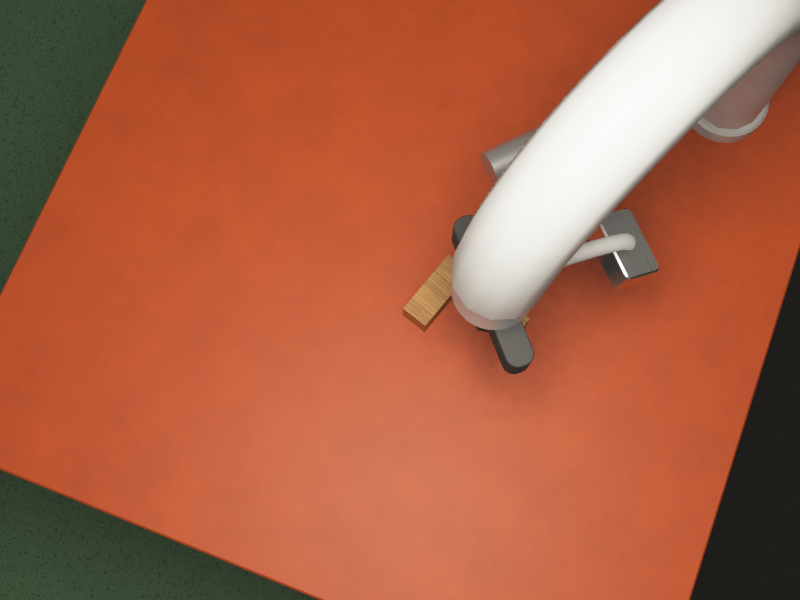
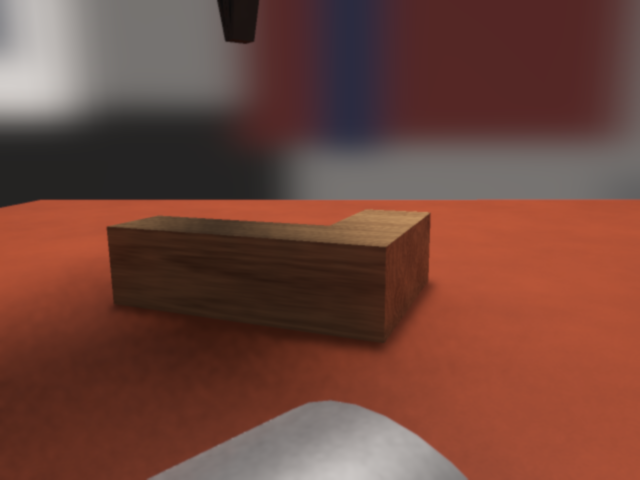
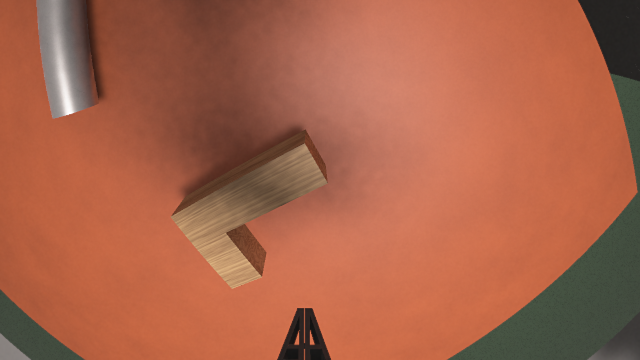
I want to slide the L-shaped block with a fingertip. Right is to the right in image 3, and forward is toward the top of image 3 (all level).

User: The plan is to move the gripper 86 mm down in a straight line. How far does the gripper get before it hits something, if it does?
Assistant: All the way
